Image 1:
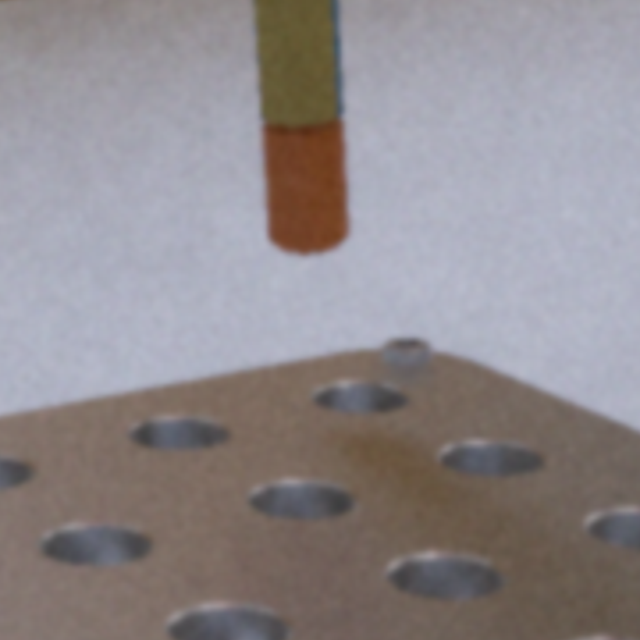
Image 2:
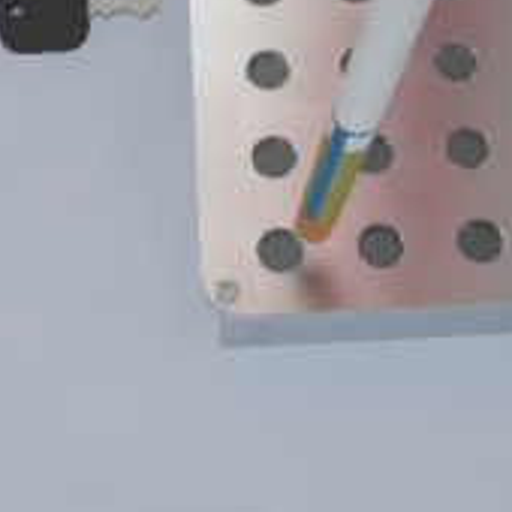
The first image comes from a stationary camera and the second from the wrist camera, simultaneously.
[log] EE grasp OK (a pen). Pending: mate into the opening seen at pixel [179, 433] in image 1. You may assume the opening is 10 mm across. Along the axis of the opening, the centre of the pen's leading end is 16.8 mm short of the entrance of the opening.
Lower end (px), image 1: [309, 245]
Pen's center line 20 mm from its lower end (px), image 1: [298, 49]
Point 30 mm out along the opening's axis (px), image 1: [179, 135]
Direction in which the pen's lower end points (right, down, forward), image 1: [0.07, 0.94, 0.34]
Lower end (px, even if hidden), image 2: [313, 225]
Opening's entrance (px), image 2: [380, 245]
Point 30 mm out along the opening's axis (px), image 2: [394, 196]
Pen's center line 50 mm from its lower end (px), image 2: [349, 132]
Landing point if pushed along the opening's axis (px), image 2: [309, 251]
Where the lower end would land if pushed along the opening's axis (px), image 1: [306, 405]

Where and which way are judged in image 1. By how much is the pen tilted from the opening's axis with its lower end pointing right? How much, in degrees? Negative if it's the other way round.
4

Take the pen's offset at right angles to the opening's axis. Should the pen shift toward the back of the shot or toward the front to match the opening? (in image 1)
Toward the front

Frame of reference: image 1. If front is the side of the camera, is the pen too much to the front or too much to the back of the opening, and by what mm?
Too much to the back, 9 mm.

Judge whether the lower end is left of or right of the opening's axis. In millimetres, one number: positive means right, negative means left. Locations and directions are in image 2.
-15

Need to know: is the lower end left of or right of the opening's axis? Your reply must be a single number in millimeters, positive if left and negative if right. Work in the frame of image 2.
15
